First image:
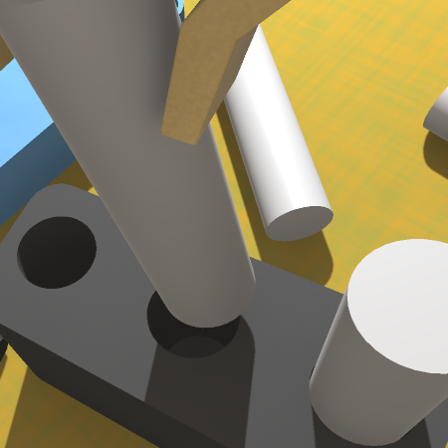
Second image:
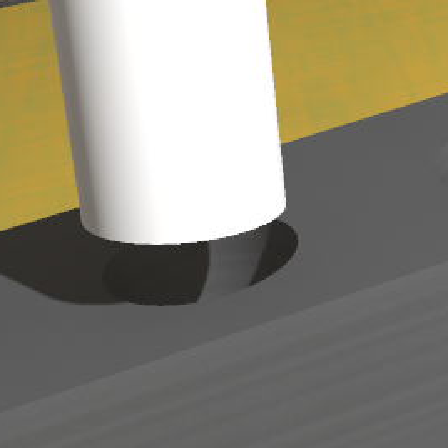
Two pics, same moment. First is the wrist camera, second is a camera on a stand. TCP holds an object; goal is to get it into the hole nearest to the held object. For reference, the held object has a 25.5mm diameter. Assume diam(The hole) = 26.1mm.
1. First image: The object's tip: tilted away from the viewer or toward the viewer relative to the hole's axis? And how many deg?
Toward, 1°
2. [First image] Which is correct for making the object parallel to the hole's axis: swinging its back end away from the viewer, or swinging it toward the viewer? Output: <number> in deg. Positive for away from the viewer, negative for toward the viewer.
-1
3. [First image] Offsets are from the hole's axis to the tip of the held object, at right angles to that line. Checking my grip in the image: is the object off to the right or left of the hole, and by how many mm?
Right, 4.7 mm
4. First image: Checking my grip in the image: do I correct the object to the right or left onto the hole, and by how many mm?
Left, 4.7 mm
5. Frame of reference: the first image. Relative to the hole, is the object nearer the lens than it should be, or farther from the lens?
Farther
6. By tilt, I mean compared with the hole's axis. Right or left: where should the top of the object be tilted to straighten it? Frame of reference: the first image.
right
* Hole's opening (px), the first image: (192, 314)
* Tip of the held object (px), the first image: (207, 284)
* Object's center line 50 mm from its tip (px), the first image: (163, 186)
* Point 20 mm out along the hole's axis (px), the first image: (189, 285)
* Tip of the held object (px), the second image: (184, 211)
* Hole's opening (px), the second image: (200, 258)
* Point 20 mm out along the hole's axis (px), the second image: (162, 116)
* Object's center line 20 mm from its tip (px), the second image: (164, 53)
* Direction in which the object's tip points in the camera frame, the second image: [0.04, 0.89, 0.45]
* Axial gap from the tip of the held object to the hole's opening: 9.7 mm
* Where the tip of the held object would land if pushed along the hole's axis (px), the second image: (202, 279)
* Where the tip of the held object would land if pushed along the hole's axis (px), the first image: (207, 298)
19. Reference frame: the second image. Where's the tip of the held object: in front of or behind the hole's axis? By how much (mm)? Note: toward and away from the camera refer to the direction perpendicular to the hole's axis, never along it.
In front, 6.6 mm
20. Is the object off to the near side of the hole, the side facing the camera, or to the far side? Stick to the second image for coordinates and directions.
near
